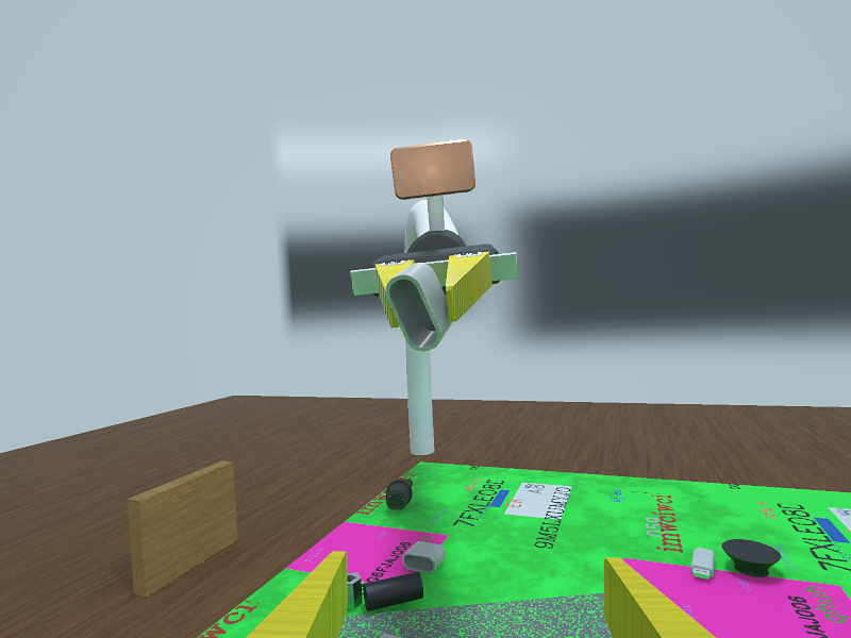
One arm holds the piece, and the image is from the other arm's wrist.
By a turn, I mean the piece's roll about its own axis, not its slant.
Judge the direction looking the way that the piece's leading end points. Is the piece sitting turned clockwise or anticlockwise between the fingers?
clockwise
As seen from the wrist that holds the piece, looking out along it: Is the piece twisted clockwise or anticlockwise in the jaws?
clockwise
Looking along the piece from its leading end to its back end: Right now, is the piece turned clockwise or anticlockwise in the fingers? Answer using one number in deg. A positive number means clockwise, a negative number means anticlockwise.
-17.5
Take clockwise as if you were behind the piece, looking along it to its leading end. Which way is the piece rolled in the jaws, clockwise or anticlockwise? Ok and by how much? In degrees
17.5 degrees clockwise
